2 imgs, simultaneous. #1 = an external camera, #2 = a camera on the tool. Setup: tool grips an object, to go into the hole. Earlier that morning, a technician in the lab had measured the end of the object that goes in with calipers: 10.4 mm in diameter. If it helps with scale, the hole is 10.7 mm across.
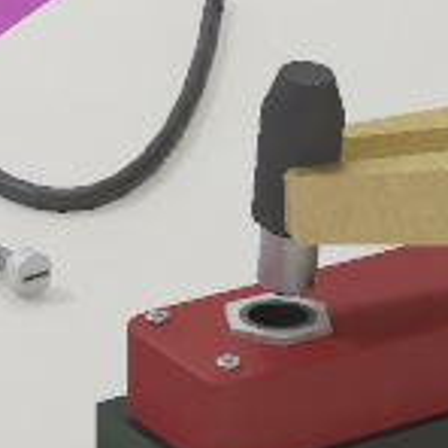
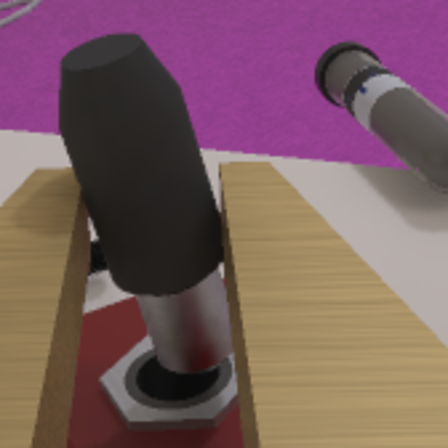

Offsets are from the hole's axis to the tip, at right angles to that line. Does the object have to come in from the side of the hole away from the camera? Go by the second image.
No

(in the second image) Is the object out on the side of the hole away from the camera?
No

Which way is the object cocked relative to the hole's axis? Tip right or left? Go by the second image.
Right

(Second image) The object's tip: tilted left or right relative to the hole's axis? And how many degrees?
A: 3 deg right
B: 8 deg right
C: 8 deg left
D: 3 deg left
B

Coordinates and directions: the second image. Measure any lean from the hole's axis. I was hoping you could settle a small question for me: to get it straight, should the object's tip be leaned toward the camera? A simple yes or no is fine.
Yes

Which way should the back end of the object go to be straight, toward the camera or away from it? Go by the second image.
Away from the camera, by 2°.
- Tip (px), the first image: (285, 286)
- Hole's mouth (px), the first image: (277, 315)
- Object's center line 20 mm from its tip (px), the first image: (295, 185)
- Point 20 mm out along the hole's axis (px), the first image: (279, 207)
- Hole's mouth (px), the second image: (178, 374)
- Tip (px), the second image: (201, 353)
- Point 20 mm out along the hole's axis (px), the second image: (154, 231)
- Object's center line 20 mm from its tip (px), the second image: (155, 214)
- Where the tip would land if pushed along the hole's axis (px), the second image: (205, 380)
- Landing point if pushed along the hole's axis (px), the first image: (284, 306)
